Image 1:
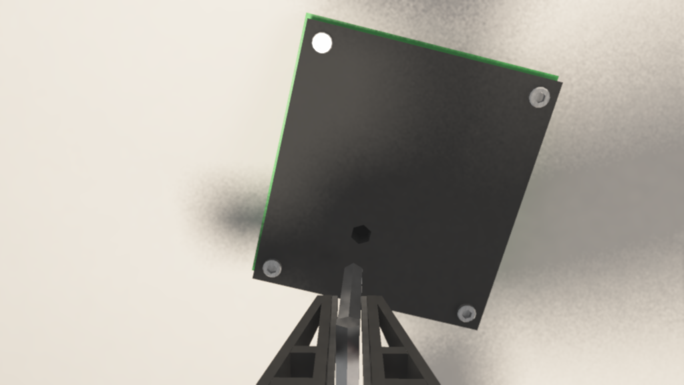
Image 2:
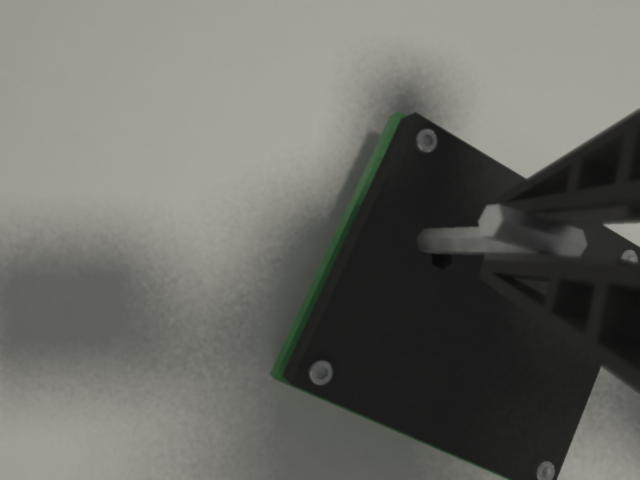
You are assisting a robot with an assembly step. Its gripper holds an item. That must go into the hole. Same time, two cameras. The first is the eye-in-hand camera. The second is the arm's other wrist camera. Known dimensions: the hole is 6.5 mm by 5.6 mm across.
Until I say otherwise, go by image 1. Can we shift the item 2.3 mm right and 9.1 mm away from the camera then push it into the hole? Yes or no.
No. That move goes the wrong way. Tilt the item's back end 5° away from the camera, pivoting on its tip. Roll it 13° clockwise, as seen from its back end. Move the item 2.3 mm right and 9.1 mm toward the camera. Then push it straight in.
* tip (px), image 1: x=353, y=272
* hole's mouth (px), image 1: x=361, y=234
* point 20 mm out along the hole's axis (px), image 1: x=361, y=259
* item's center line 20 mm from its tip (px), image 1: x=351, y=297
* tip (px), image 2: x=426, y=241
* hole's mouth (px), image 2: x=441, y=257
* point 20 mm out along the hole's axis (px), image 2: x=484, y=259
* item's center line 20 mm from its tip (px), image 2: x=478, y=241
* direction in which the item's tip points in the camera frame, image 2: [-0.37, 0.00, 0.93]
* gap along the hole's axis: 7.9 mm
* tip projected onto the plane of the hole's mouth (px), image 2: x=411, y=240
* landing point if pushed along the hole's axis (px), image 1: x=353, y=261
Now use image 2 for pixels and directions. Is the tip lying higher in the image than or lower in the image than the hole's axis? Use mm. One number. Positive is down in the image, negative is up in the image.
-3.9
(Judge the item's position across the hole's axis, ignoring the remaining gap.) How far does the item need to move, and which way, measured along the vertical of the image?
3.9 mm toward the bottom
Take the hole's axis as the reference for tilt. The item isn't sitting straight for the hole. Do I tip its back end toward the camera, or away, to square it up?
Toward
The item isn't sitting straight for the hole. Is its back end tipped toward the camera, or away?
Away
